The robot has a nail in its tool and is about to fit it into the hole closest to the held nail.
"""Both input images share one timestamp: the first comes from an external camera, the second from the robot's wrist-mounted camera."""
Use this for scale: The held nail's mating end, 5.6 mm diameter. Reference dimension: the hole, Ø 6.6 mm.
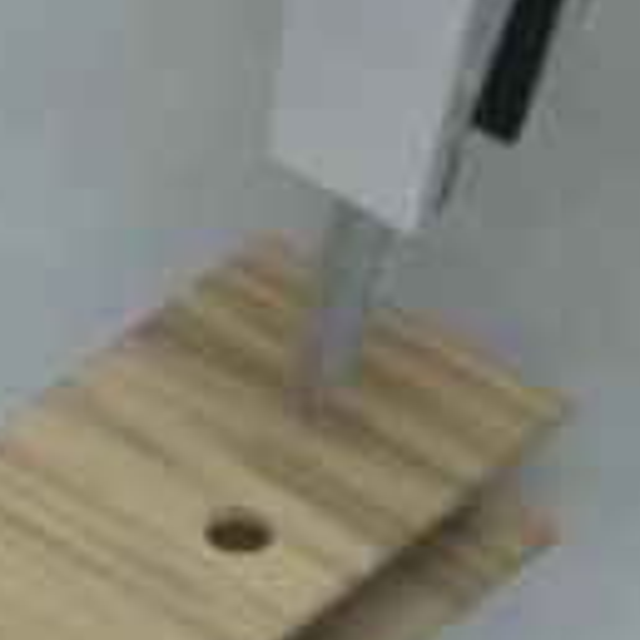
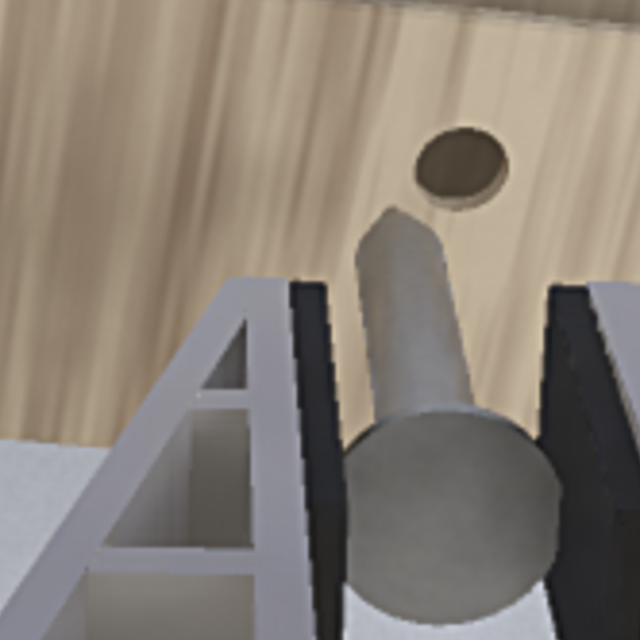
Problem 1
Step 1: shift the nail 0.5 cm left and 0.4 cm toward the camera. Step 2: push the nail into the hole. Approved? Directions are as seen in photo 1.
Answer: Not yet. Tilt the nail's tail end 9° left, pivoting on its tip. Then make that move, and guide it straight in.
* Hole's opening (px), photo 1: [238, 530]
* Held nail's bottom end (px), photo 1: [301, 421]
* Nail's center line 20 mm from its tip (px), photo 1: [352, 253]
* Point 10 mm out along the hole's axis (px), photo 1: [245, 446]
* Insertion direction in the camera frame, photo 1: [-0.03, 0.76, 0.65]
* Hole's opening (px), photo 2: [461, 169]
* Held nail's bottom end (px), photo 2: [391, 211]
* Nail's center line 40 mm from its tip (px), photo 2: [436, 478]
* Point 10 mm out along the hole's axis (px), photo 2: [483, 240]
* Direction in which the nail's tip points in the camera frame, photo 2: [0.06, -0.39, 0.92]
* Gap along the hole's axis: 1.0 cm
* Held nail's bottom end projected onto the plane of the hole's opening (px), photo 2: [373, 143]
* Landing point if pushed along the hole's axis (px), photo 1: [294, 503]
